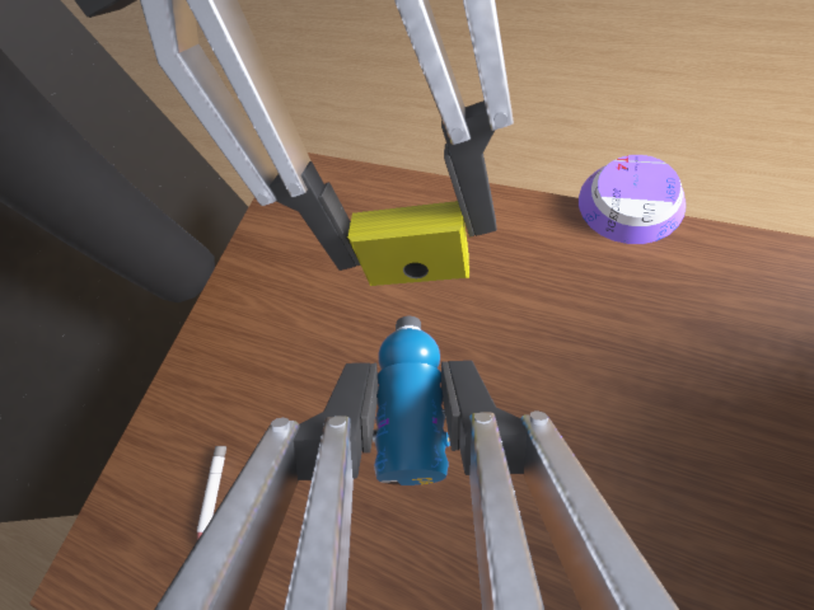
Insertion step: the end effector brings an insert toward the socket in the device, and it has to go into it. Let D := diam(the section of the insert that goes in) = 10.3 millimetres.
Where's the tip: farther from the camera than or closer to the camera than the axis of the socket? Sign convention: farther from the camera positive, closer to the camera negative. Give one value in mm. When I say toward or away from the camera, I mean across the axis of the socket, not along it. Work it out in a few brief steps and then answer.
Tip at [408, 322], socket at [415, 270]
Gap along the axis ≈ 28.9 mm
Pushed straight in, it lands at [411, 268]
Its miss has a component of 2.2 px closer to the camera
Scale that way ≈ 1.42 px/mm
Offset = 2.2 / 1.42 = 1.5 mm
Answer: -1.5
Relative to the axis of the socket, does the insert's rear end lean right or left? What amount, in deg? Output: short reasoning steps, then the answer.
Tip at [408, 322]
50 mm back along its center line: [410, 446]
If it were straight, that would be at [401, 446]
The difference has a component of 9.7 px right
At about 2.93 px/mm, that's 9.7 / 2.93 = 3.3 mm
Its rear end leans asin(3.3 / 50) = 4° that way, so its tip points left
Answer: 4° right
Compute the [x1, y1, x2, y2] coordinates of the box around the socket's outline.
[404, 263, 427, 277]
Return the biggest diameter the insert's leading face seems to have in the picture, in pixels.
24
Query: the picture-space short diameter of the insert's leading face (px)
13
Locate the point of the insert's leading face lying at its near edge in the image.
[408, 315]
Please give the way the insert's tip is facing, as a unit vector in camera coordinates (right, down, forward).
[-0.03, -0.82, 0.57]
